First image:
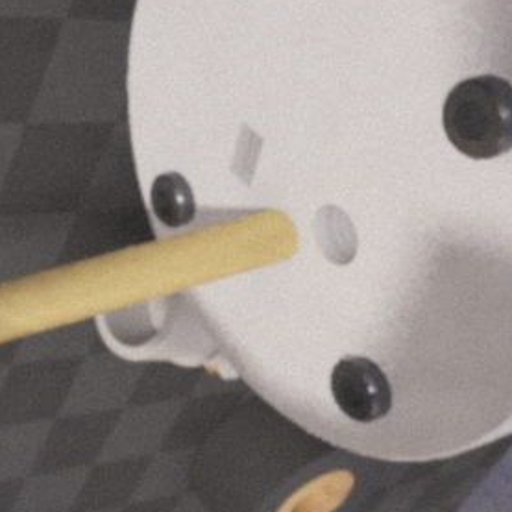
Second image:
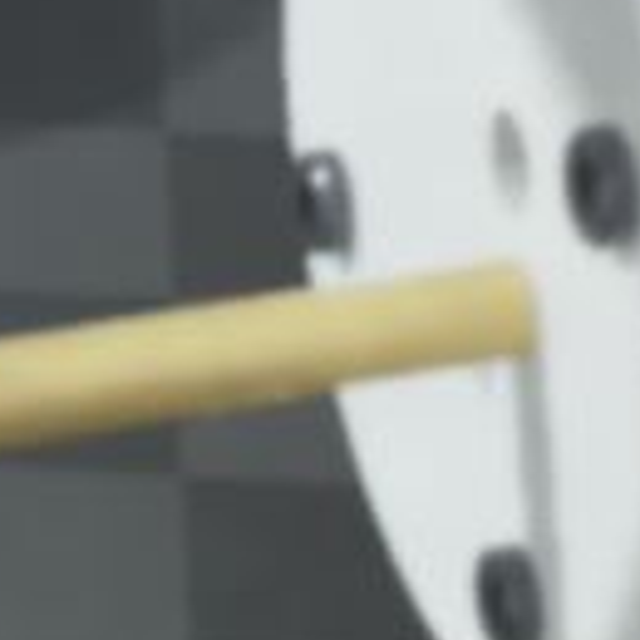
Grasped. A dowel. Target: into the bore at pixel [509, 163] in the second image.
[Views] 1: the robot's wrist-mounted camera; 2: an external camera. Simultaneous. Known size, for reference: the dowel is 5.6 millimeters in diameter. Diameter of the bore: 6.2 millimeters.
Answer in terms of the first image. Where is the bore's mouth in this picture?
[334, 235]
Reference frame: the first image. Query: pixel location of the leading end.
[279, 234]
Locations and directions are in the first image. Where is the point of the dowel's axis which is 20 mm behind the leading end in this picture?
[112, 281]
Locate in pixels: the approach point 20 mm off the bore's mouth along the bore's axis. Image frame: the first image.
[162, 291]
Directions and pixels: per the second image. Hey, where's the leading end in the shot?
[518, 307]
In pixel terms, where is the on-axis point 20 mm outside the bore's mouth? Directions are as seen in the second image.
[160, 214]
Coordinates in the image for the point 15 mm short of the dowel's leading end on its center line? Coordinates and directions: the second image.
[257, 351]
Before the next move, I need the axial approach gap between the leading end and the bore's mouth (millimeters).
0
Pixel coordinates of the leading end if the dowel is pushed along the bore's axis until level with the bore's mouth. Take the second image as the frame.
[522, 306]
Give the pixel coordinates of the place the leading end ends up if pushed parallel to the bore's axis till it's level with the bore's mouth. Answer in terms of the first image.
[281, 234]
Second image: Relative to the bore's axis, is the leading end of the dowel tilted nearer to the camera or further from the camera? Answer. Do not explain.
Nearer
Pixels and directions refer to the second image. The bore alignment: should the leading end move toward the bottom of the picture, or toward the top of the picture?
Up
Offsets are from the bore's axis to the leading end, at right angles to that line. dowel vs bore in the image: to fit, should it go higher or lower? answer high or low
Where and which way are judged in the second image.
high
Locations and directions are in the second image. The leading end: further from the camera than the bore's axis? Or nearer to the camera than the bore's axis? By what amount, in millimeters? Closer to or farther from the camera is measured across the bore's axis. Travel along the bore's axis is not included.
1 mm further
